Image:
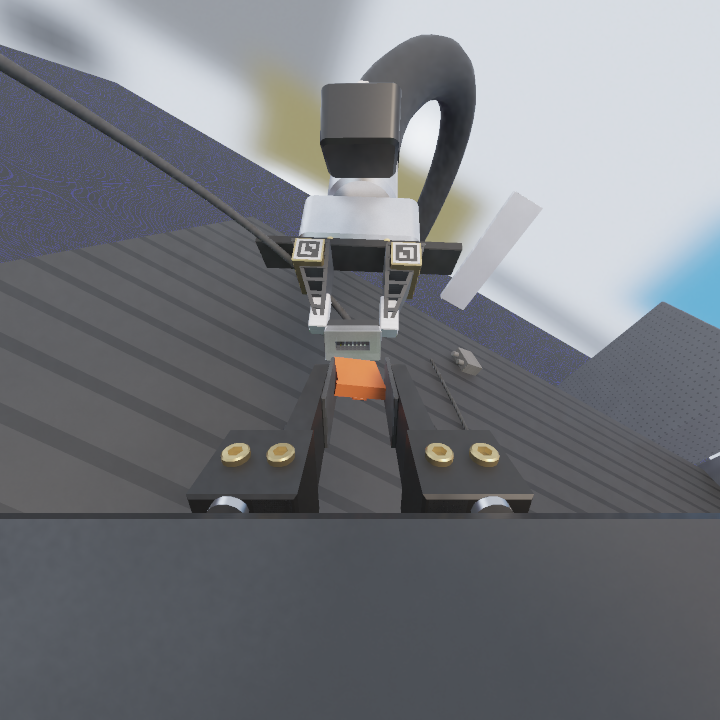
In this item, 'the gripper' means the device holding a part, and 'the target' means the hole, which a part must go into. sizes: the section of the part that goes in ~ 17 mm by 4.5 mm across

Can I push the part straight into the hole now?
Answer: No. Swing the part's rear end 9 deg to the left and 6 deg nearer to the camera, pivoting on its leading end. Twist it 12 deg anticlockwise, as seen from its rear end. Shift the part 0.1 cm to the left and 0.2 cm further from the camera. Then slide it straight in.
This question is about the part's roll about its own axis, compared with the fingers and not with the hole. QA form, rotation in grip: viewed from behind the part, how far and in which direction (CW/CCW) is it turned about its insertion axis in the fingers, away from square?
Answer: 12° CW
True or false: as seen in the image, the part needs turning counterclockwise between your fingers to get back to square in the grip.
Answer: True
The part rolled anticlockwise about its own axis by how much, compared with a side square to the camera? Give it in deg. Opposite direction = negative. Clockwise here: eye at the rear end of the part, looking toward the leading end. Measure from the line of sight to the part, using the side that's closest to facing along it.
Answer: -25
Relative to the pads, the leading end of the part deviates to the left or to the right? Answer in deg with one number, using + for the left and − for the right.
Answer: 9
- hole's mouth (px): [352, 346]
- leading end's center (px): [353, 363]
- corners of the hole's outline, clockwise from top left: [335, 341], [369, 341], [369, 350], [335, 350]
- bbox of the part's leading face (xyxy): [332, 356, 374, 370]
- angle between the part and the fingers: 11 deg
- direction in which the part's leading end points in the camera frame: [-0.15, -0.48, 0.86]
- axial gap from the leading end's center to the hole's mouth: 2.6 cm
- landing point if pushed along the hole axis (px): [354, 342]
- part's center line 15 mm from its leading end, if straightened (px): [352, 379]
